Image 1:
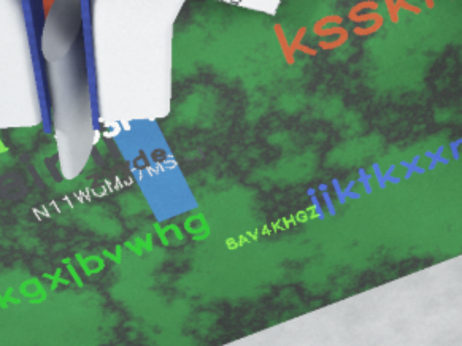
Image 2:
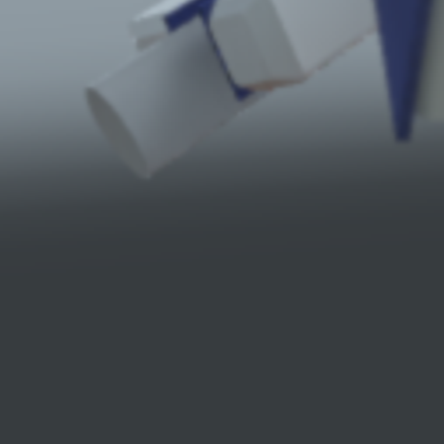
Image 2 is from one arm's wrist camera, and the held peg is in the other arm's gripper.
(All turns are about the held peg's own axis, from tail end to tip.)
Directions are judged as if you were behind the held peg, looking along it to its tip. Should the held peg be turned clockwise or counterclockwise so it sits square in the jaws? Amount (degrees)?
15° counterclockwise
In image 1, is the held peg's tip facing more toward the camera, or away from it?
away
